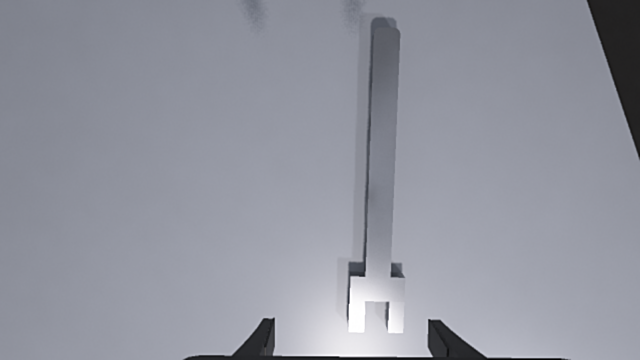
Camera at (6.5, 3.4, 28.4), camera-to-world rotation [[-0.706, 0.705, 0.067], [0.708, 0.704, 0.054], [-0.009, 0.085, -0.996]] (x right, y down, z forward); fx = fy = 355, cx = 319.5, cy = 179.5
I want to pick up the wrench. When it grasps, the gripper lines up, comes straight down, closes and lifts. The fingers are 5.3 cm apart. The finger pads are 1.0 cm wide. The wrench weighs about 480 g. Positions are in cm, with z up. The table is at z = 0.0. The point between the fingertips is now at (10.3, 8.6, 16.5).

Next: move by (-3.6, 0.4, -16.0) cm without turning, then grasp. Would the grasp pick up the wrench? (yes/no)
yes

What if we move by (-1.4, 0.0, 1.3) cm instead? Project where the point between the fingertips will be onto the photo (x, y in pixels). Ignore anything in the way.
(386, 322)

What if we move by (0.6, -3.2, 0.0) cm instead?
(273, 279)
